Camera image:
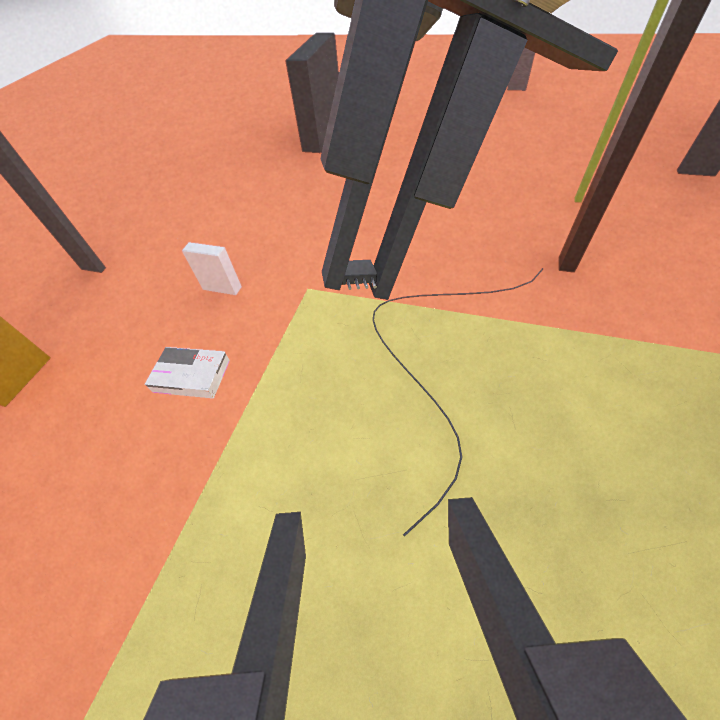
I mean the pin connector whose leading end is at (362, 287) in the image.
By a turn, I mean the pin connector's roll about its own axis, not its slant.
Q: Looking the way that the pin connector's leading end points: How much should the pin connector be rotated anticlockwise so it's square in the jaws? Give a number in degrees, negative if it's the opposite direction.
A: +16
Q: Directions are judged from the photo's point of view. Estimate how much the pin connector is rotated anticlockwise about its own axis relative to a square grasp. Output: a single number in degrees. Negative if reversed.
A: +16
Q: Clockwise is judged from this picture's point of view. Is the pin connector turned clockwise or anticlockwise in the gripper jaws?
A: anticlockwise
